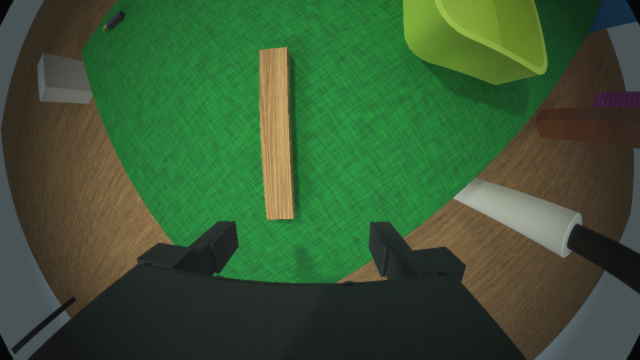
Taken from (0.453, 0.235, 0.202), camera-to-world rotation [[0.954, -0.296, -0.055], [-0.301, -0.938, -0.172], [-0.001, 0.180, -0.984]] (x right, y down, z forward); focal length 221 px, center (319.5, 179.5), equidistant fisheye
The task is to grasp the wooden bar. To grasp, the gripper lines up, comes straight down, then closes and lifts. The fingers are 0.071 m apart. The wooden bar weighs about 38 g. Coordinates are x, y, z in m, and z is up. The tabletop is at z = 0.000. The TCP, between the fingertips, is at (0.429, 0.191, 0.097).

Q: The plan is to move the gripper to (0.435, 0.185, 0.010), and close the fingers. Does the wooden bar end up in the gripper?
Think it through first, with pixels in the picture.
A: Open fingertips: (279, 199) and (357, 199)
Their height above the table: 0.010 m
Way in: a finger hits the wooden bar at (277, 209).
Answer: No.
